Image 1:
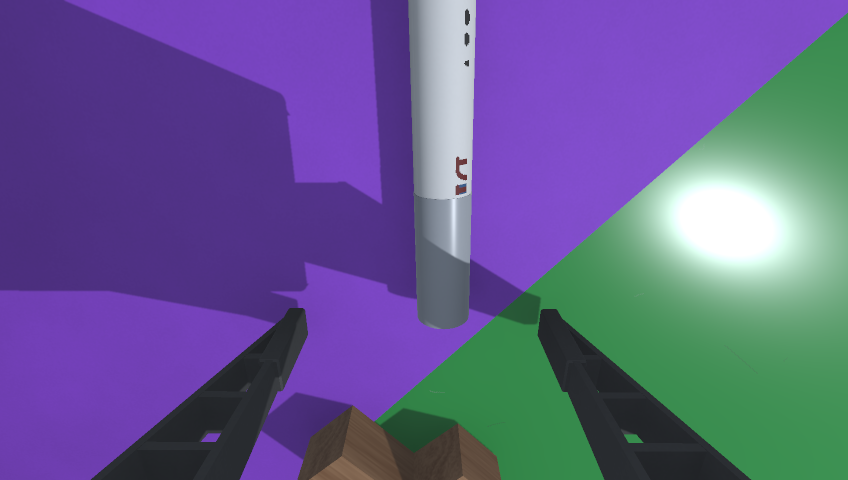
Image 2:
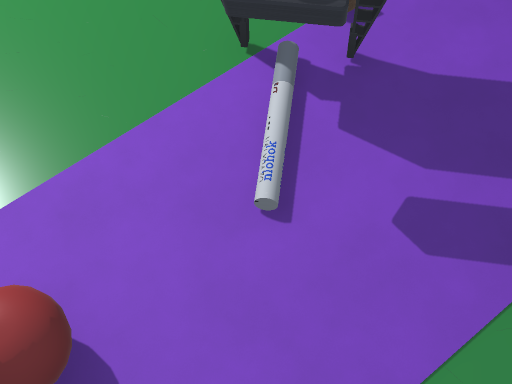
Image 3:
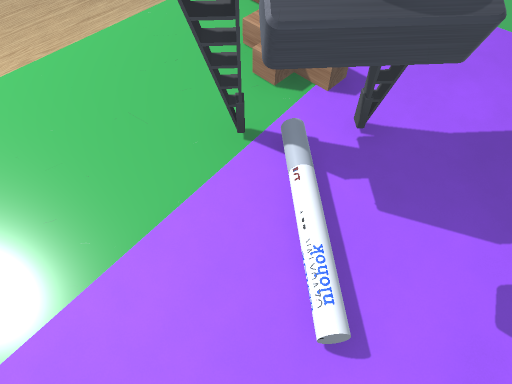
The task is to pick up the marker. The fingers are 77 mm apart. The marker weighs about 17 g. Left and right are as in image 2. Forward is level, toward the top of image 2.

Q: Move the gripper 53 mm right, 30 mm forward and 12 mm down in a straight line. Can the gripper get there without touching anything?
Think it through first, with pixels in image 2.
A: Path of the gripper's tip: (297, 47) to (361, 30)
Height above the table: 3 mm to -9 mm
After 18 mm, a finger hits the table at (370, 52).
Answer: No
